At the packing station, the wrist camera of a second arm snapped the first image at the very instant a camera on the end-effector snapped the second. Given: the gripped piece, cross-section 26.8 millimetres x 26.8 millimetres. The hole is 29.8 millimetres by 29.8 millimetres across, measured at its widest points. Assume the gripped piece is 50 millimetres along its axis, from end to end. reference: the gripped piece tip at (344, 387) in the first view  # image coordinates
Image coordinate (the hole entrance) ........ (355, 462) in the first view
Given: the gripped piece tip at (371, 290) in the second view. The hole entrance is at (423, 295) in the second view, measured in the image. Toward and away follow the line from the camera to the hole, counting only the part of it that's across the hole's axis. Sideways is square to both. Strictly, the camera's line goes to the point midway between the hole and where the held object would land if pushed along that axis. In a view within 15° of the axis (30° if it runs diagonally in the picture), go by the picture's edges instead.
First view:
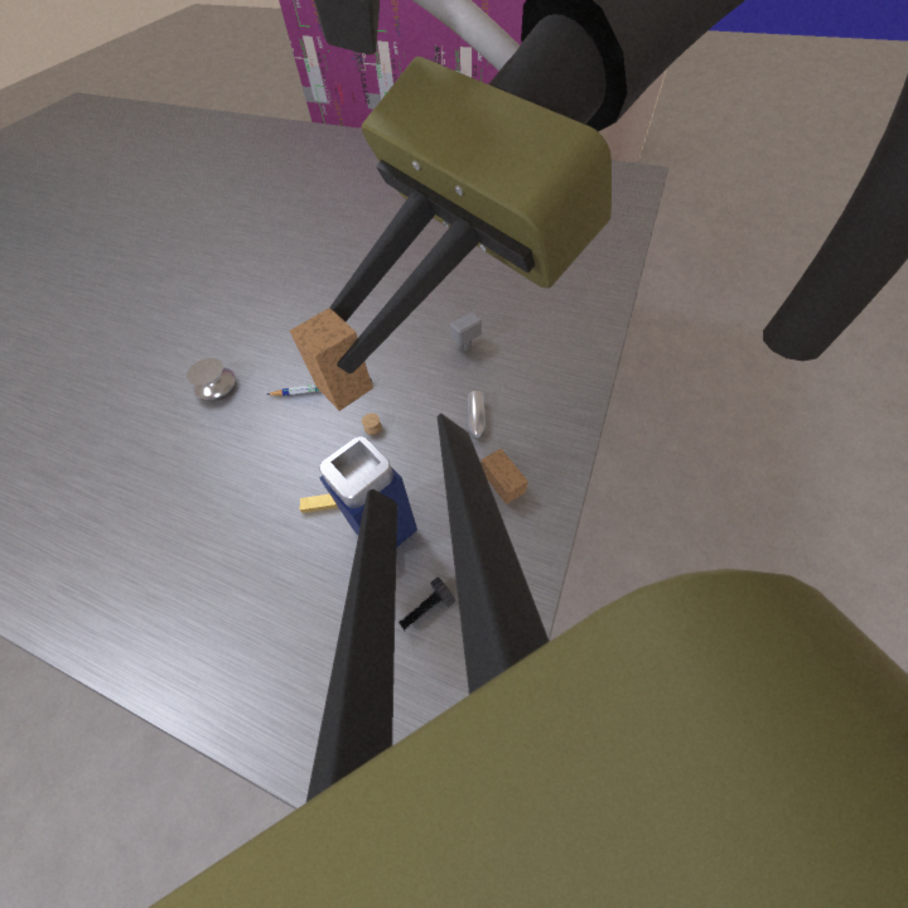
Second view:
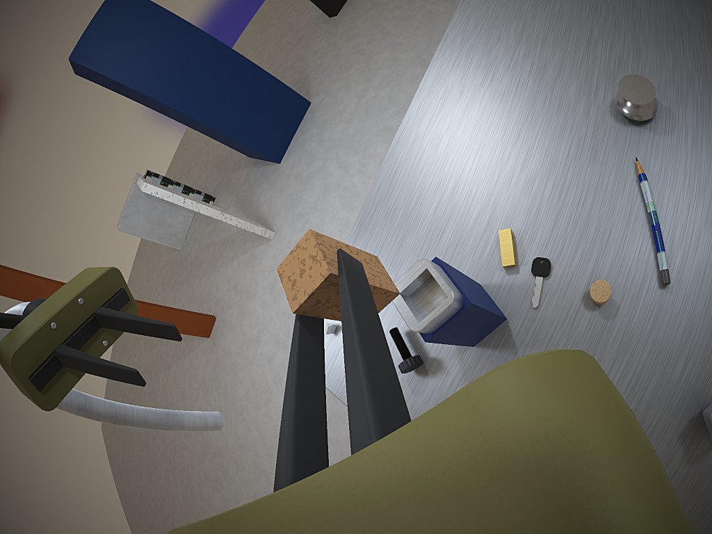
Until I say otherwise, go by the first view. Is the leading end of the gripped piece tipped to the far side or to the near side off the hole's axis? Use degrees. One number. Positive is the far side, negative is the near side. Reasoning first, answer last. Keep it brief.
If it were straight, the gripped piece would be seen about 43° from end-on
It's seen about 41° from end-on
Its back end leans 43 - 41 = 2° to the near side, so its leading end points to the far side
Answer: 2
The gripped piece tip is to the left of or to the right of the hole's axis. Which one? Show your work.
Leading end at (344, 387), hole at (355, 462)
Gap along the axis ≈ 78.0 mm
Pushed straight in, it lands at (369, 450)
Its miss has a component of 17.3 px right
Scale that way ≈ 1.26 px/mm
Offset = 17.3 / 1.26 = 13.7 mm
Answer: Right
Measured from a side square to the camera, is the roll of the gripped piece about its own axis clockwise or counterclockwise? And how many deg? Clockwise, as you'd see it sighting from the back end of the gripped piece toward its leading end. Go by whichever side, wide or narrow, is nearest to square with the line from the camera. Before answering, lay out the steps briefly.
Across its leading end, its midline runs from (327, 399) to (361, 377)
Square to the camera, that would run from (325, 394) to (364, 381)
So it's rolled about 18° counterclockwise
Answer: Counterclockwise, 18 degrees
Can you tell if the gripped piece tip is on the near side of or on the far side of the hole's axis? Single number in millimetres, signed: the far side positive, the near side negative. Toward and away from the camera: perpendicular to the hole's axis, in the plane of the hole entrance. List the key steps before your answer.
The first view: leading end at (344, 387), hole at (355, 462)
The second view: leading end at (371, 290), hole at (423, 295)
Let g be the gap along the axis, d the offset away from the first view's camera, and s the offset to the right in the first view
s ≈ 13.8 mm
In the first view it looks 47.3 mm out along the axis: 0.56 g + 0.83 d - 0.03 s = 47.3
In the second view it looks 27.0 mm out along the axis: 0.49 g - 0.66 d - 0.57 s = 27.0
Solving: g = 77.8 mm, d = 5.0 mm
Answer: 5.0
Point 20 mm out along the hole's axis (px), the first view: (349, 448)
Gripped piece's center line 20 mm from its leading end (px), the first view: (336, 367)
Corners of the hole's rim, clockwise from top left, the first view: (329, 461), (359, 440), (381, 462), (351, 485)
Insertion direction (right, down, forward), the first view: [0.05, 0.53, 0.85]
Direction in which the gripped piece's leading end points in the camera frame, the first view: [0.03, 0.50, 0.86]
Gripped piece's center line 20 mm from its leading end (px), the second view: (346, 283)
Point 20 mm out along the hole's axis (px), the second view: (409, 290)
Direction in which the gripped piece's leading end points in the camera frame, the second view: [0.65, 0.22, 0.73]
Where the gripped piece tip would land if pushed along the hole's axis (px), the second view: (434, 309)
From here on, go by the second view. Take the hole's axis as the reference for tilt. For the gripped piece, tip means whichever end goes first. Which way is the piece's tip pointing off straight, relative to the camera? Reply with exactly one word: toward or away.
toward
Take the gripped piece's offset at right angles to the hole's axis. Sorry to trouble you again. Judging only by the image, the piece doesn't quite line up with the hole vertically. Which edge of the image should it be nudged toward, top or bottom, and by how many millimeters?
Top, 7.4 mm
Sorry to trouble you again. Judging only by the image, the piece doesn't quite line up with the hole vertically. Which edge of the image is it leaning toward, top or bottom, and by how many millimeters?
Bottom, 7.4 mm
